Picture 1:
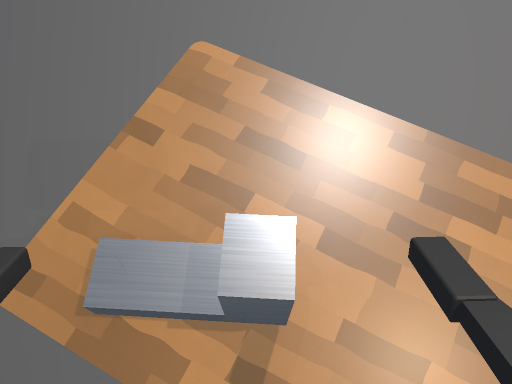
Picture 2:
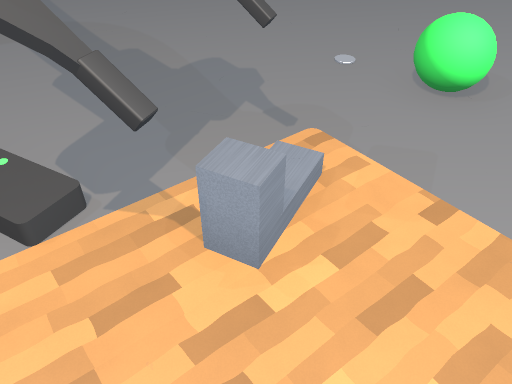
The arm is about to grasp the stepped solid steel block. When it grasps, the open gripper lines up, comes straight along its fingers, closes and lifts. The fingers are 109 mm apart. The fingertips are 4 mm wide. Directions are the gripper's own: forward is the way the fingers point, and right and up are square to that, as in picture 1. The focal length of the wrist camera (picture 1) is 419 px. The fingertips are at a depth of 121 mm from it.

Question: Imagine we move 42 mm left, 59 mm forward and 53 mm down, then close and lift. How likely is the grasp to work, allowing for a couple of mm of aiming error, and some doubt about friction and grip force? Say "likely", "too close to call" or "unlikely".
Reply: unlikely

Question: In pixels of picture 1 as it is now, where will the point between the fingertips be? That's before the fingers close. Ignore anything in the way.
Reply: [144, 287]

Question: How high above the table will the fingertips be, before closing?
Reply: 21 mm

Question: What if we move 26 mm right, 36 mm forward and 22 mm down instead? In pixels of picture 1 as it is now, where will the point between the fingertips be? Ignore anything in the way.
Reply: [295, 250]

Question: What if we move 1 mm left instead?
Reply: [216, 253]
